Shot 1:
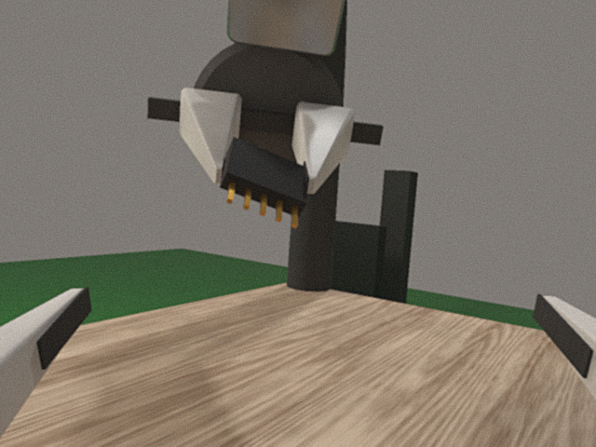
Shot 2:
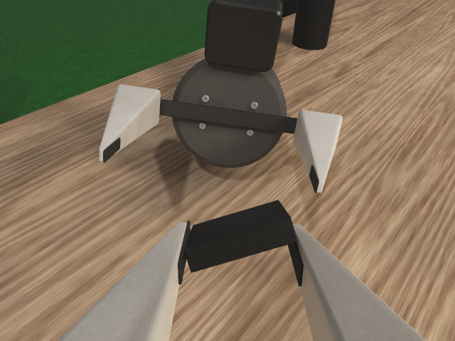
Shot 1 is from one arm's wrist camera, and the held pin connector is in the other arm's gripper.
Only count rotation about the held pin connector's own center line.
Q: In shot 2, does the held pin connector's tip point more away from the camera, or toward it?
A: away

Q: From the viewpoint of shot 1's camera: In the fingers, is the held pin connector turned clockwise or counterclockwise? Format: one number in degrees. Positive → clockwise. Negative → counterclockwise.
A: 18
